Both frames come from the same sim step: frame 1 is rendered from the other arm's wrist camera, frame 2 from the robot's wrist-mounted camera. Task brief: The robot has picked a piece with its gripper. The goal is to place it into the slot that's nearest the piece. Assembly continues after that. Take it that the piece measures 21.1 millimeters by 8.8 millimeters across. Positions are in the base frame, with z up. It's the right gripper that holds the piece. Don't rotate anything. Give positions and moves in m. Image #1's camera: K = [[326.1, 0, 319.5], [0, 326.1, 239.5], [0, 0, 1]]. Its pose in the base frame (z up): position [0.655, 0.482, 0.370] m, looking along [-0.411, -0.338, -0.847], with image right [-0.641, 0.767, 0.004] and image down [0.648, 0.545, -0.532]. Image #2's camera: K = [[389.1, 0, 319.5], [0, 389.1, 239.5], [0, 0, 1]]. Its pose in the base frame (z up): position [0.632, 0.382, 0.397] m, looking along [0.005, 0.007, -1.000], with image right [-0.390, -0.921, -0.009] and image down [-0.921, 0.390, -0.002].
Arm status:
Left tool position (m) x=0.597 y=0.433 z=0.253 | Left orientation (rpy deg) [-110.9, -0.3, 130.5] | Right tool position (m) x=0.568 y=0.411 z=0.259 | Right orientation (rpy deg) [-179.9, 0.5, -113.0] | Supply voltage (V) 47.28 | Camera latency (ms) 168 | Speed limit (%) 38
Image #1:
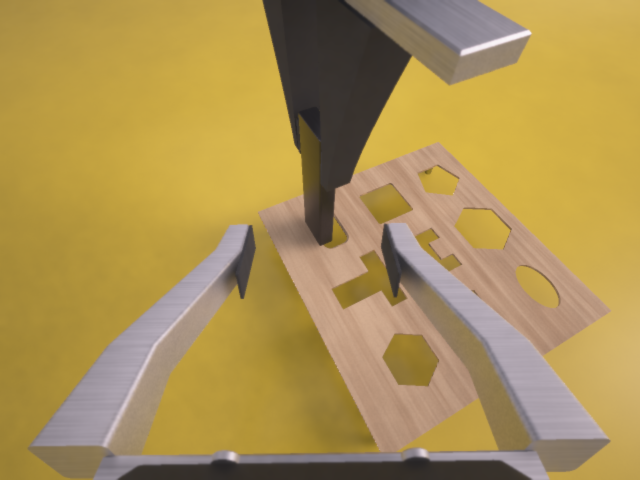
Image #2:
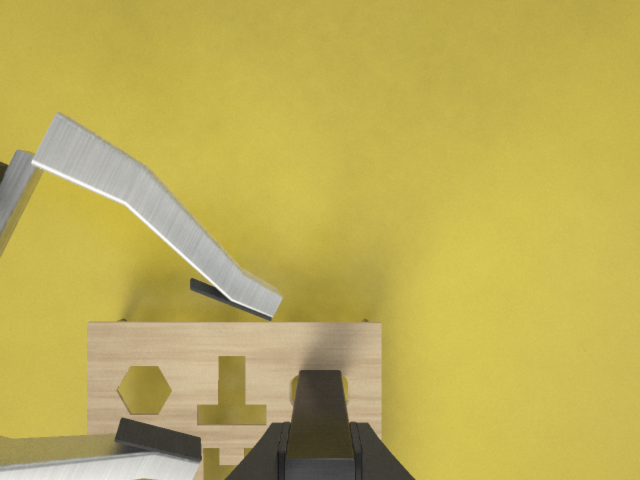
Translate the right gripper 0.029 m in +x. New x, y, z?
x=0.597 y=0.411 z=0.259
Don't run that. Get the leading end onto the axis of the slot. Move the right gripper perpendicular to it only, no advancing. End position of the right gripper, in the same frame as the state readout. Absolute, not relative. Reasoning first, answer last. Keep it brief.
Now at x=0.568 y=0.411 z=0.259
Move by x=-0.006 y=0.002 z=0.000
x: 0.568 - 0.006 = 0.562
y: 0.411 + 0.002 = 0.413
z: 0.259 + 0.000 = 0.259
=> x=0.562 y=0.413 z=0.259
